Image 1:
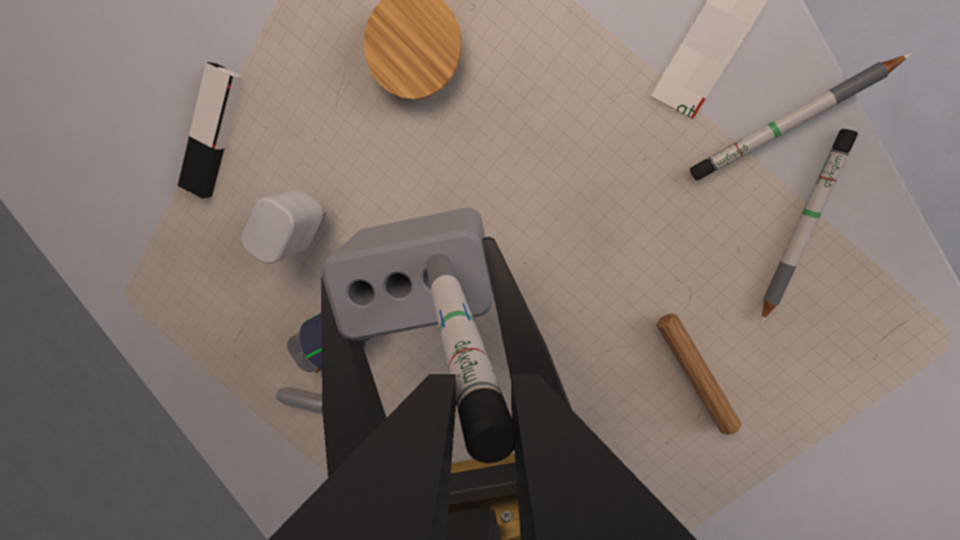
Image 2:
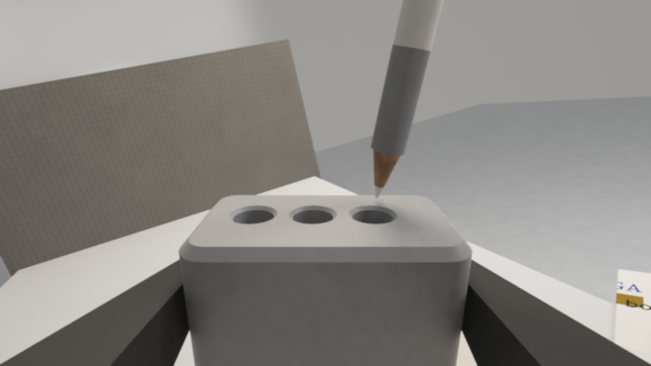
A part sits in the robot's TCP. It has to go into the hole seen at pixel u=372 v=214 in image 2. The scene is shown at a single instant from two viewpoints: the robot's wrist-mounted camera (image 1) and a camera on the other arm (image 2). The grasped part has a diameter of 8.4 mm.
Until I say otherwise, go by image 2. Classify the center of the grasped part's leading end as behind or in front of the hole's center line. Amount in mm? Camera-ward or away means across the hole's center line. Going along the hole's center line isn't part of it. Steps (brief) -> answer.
Image 2: leading end at (376, 197), hole at (372, 214)
Image 1: leading end at (435, 255), hole at (435, 278)
Let g be the gap along the axis, d the offset away from image 2's camera, and s the offset to the right in image 2
s ≈ 0.7 mm
In image 2 it looks 4.3 mm out along the axis: 0.92 g + 0.38 d = 4.3
In image 1 it looks -7.9 mm out along the axis: 0.31 g - 0.89 d - 0.34 s = -7.9
Solving: g = 1.0 mm, d = 8.9 mm
Answer: behind, 8.9 mm
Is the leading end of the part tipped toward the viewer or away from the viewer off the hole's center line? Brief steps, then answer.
If it were straight, the part would be seen about 70° from end-on
It's seen about 69° from end-on
Its rear end leans 70 - 69 = 1° toward the viewer, so its leading end points away from the viewer
Answer: away
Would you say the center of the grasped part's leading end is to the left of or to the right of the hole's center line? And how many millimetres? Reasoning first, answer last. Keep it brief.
Leading end at (376, 197), hole at (372, 214)
Gap along the axis ≈ 1.0 mm
Pushed straight in, it lands at (376, 200)
Its miss has a component of 3.0 px to the right
Scale that way ≈ 4.15 px/mm
Offset = 3.0 / 4.15 = 0.7 mm
Answer: right, 0.7 mm
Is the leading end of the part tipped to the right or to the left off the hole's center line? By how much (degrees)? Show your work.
Leading end at (376, 197)
30 mm back along its center line: (404, 76)
If it were straight, that would be at (382, 74)
The difference has a component of 22.5 px to the right
At about 4.48 px/mm, that's 22.5 / 4.48 = 5.0 mm
Its rear end leans asin(5.0 / 30) = 10° that way, so its leading end points to the left
Answer: left, 10°
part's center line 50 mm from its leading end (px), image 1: (451, 307)
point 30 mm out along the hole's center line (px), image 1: (426, 308)
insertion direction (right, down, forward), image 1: [0.01, -0.28, 0.96]
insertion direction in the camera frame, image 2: [0.00, 0.95, 0.30]
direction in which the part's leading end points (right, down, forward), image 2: [-0.16, 0.92, 0.35]
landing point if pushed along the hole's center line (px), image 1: (435, 254)
